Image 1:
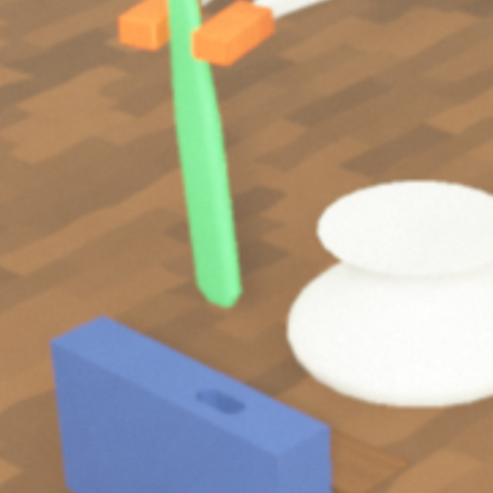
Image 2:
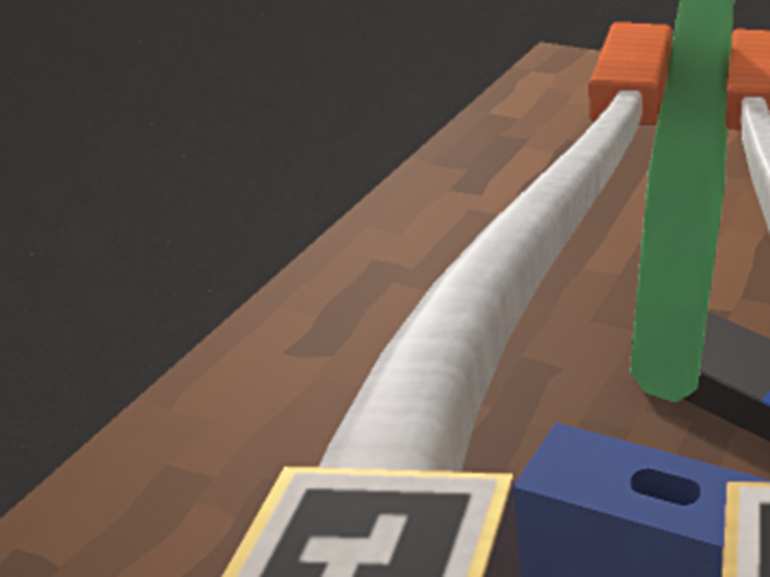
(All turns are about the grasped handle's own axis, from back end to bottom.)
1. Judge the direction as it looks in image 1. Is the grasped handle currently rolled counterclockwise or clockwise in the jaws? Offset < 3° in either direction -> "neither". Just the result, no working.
Clockwise
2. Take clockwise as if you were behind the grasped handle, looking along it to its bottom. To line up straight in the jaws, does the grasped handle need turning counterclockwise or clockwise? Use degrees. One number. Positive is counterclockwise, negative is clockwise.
17.9
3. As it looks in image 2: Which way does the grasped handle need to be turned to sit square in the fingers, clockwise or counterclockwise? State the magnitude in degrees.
17.9° counterclockwise
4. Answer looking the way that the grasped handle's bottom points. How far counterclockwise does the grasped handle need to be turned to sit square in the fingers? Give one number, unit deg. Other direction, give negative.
17.9
